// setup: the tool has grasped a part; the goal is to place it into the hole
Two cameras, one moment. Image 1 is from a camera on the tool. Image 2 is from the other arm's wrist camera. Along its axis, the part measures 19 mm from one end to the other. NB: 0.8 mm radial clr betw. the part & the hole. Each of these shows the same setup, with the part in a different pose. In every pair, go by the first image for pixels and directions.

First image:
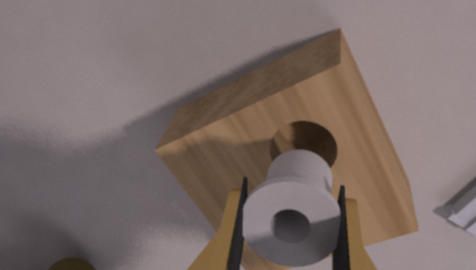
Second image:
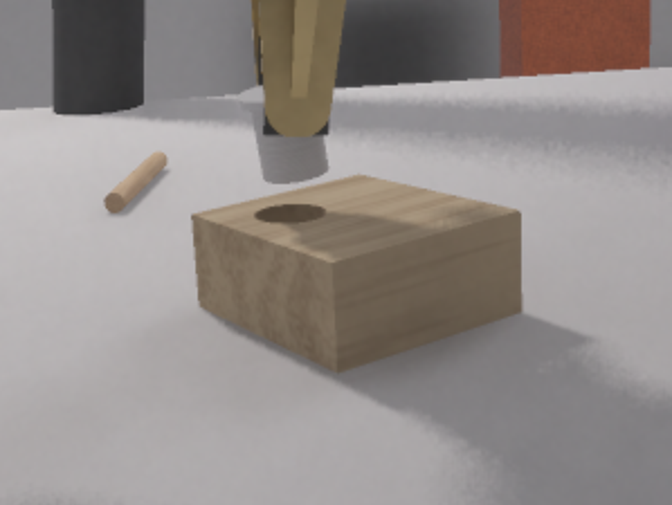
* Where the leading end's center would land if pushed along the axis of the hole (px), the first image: [302, 157]

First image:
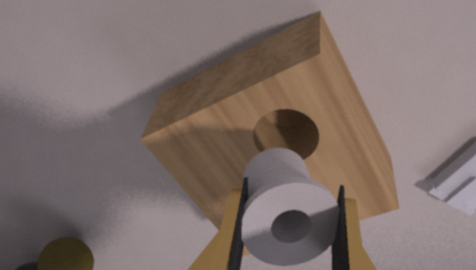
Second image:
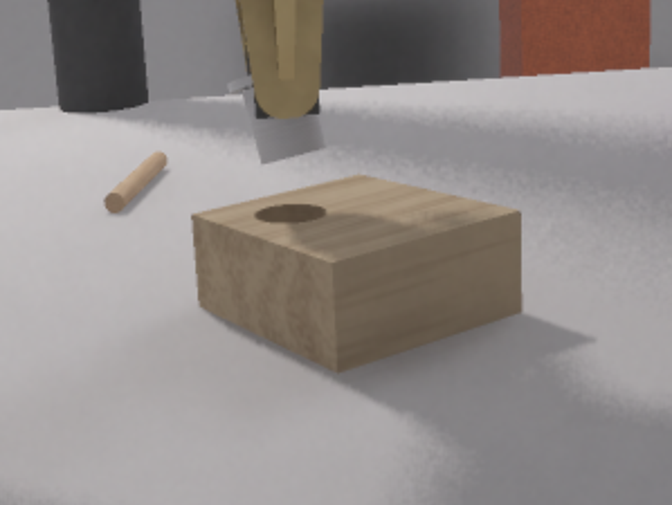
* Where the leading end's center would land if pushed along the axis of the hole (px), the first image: [279, 141]

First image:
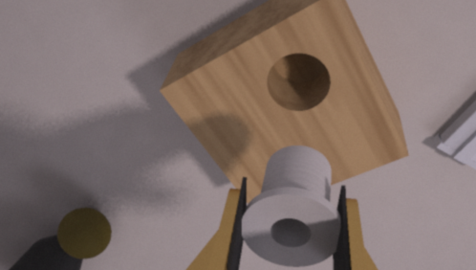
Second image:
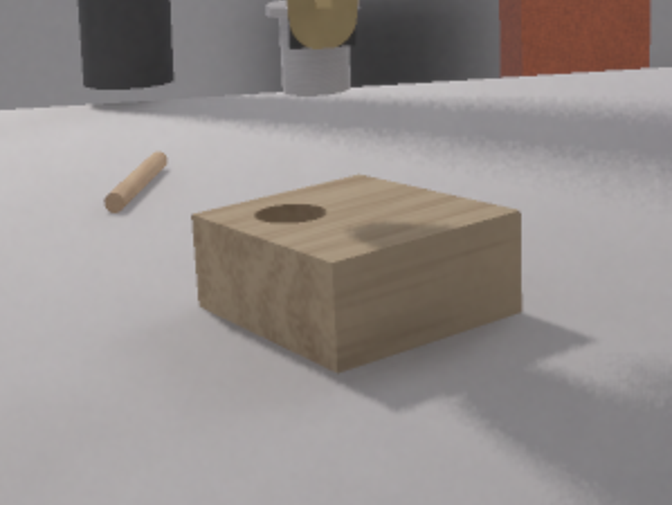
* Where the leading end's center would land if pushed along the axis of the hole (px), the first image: [301, 109]

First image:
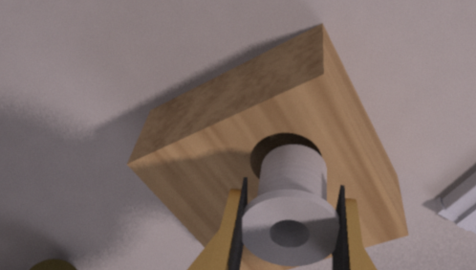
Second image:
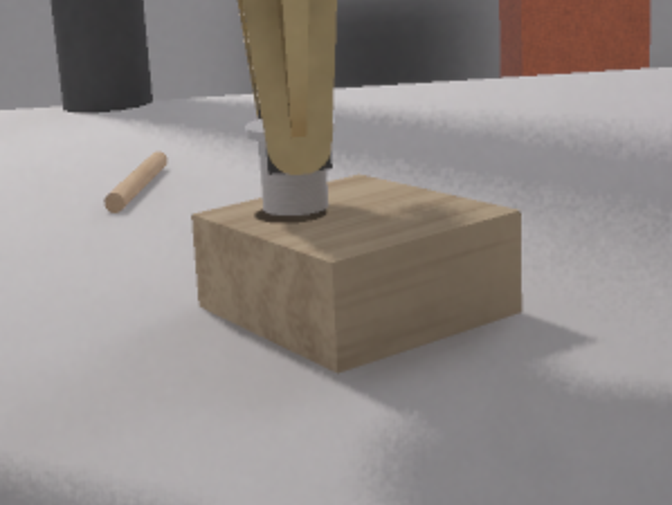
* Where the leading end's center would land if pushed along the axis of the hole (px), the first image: [293, 167]
